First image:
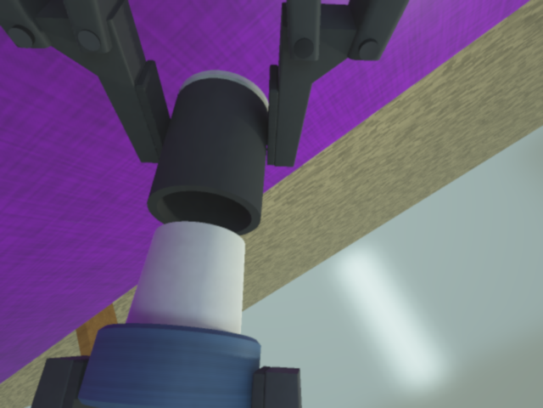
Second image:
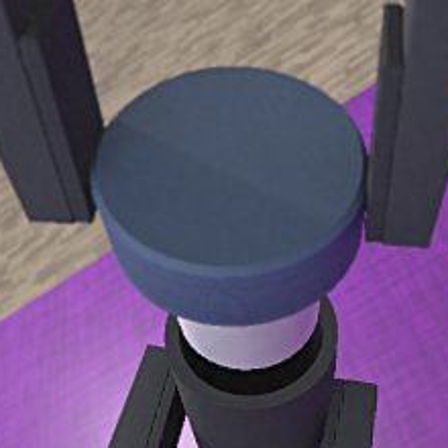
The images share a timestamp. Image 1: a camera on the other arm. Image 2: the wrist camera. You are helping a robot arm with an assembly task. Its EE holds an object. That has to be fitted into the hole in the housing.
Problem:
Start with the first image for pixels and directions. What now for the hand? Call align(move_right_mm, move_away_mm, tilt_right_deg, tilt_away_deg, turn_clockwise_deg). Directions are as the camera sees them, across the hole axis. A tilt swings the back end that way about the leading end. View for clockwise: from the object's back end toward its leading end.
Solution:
align(0.0, -0.1, 0, 0, 0)
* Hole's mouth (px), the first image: (205, 215)
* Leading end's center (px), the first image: (200, 241)
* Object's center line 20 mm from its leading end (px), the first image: (187, 314)
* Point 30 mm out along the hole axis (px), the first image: (186, 322)
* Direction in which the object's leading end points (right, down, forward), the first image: [0.06, -0.87, 0.49]
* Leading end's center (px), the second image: (249, 307)
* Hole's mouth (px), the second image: (251, 330)
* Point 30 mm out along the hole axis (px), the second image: (240, 235)
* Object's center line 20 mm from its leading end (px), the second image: (241, 242)
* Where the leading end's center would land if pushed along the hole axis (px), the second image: (252, 329)
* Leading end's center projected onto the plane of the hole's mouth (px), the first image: (205, 215)
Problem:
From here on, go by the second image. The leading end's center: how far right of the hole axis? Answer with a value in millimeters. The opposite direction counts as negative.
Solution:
0.0
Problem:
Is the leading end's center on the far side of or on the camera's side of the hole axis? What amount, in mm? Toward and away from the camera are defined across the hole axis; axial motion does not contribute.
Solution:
Far side, 0.1 mm
